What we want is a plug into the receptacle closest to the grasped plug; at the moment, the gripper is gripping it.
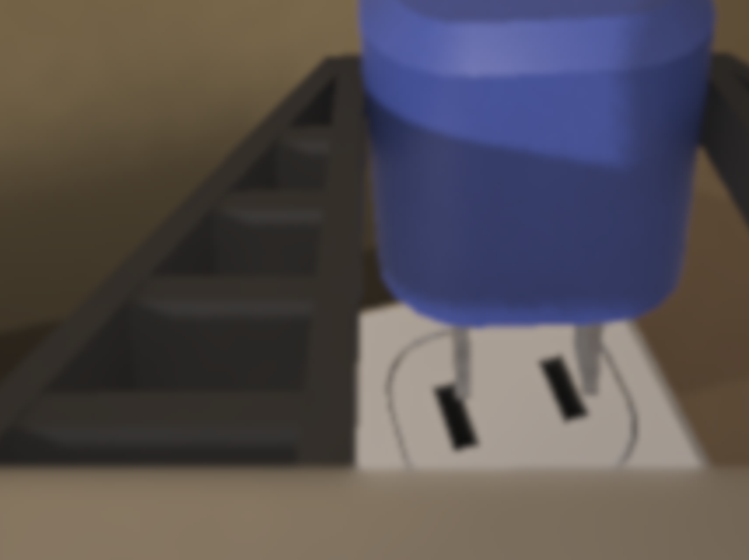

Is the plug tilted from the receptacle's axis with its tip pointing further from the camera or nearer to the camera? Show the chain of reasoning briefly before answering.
If it were straight, the plug would be seen about 33° from end-on
It's seen about 36° from end-on
Its rear end leans 36 - 33 = 3° further from the camera, so its tip points nearer to the camera
Answer: nearer
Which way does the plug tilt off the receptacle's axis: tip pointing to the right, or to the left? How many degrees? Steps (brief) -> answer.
Tip at [523, 372]
30 mm back along its center line: [527, 155]
If it were straight, that would be at [540, 170]
The difference has a component of 14.5 px to the left
At about 11.56 px/mm, that's 14.5 / 11.56 = 1.3 mm
Its rear end leans asin(1.3 / 30) = 2° that way, so its tip points to the right
Answer: right, 2°
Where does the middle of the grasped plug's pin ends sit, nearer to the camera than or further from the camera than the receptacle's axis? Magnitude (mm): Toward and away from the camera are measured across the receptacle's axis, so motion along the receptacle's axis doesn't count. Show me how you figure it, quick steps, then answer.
Tip at [523, 372], receptacle at [509, 401]
Gap along the axis ≈ 10.7 mm
Pushed straight in, it lands at [518, 429]
Its miss has a component of 26.3 px nearer to the camera
Scale that way ≈ 8.45 px/mm
Offset = 26.3 / 8.45 = 3.1 mm
Answer: nearer, 3.1 mm
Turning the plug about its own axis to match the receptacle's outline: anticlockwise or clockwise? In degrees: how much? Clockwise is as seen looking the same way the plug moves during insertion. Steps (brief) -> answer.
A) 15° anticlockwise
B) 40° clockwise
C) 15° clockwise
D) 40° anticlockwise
Across its tip, its midline runs from [454, 374] to [592, 369]
Matched to the receptacle, that would run from [457, 389] to [587, 355]
So it's rolled about 15° clockwise
Answer: A
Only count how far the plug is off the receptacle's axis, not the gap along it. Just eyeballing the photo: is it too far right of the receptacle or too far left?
It's too far right.
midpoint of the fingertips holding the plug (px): [526, 87]
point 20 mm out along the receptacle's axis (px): [518, 288]
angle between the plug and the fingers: 75°
